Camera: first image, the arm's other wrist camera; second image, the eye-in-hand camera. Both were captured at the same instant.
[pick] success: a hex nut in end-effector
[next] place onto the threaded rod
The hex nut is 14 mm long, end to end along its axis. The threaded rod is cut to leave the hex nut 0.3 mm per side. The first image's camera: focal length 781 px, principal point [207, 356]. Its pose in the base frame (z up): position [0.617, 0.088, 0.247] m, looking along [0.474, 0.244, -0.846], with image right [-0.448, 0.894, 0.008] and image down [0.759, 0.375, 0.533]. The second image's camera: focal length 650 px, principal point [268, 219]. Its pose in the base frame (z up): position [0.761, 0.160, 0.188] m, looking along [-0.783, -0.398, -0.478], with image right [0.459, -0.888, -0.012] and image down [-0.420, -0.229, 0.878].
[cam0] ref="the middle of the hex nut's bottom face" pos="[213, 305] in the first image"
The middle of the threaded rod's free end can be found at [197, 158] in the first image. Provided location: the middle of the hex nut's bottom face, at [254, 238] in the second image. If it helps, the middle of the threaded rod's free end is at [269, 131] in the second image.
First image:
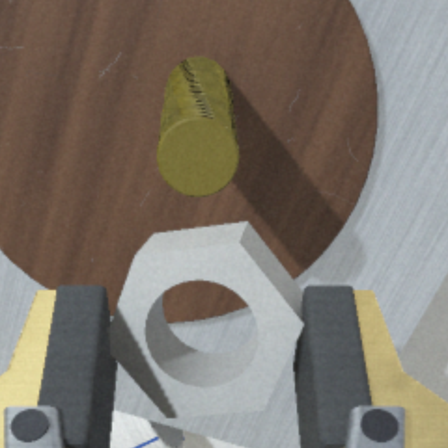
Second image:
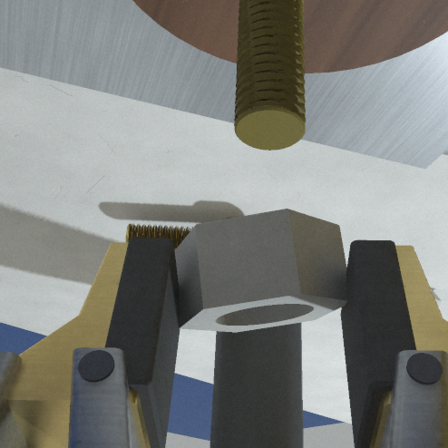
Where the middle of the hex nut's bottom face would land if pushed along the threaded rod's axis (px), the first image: [210, 225]

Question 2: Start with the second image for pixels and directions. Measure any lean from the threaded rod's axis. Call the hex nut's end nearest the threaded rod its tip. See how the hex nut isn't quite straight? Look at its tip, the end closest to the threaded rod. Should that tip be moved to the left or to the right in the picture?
Right

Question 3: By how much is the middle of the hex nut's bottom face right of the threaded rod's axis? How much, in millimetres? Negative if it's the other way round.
-2.5

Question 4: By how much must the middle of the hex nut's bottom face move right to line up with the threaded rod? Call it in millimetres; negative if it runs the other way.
2.5

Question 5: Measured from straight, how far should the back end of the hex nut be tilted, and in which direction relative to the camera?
10°, toward the camera

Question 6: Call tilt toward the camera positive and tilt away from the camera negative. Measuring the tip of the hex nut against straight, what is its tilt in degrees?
+10°
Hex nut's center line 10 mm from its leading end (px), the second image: [262, 294]
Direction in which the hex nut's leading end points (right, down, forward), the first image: [0.14, -0.38, 0.92]
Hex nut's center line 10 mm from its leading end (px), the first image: [204, 326]
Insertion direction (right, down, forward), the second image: [0.01, -0.88, 0.48]

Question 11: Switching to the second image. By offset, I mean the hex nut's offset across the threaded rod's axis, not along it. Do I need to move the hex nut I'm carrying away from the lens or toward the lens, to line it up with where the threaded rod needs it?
I need to move it away from the lens.
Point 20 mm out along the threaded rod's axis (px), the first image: [197, 197]
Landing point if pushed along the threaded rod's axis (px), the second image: [258, 90]

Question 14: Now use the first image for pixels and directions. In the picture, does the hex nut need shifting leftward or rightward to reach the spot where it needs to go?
It needs shifting leftward.

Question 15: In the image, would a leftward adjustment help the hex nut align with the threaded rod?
Yes

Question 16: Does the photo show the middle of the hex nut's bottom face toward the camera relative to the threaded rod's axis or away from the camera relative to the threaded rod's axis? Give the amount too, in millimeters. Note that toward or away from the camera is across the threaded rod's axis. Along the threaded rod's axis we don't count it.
Away, 13.4 mm

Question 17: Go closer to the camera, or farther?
Closer.
